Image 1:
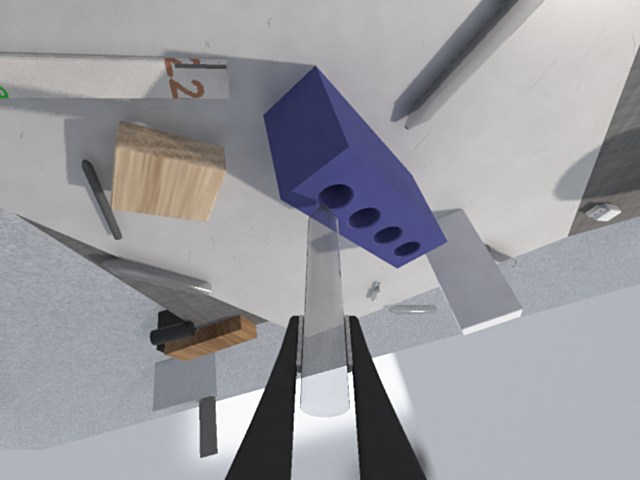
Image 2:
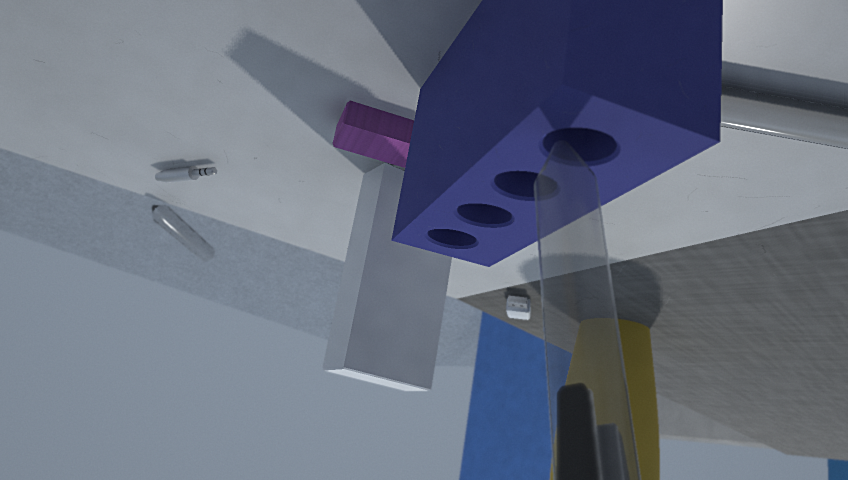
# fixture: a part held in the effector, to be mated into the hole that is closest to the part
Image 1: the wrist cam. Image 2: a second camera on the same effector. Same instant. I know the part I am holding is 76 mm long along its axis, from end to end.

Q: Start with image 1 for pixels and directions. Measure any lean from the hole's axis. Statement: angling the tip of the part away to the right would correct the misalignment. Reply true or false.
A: false

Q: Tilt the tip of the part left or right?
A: Left

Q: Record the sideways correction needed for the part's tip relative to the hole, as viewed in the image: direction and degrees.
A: Left, 8.7°

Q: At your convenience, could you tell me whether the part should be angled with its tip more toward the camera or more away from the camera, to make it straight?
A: Toward

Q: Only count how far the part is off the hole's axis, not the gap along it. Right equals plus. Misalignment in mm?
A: -5.7 mm

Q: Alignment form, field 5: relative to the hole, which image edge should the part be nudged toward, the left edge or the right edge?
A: Right edge
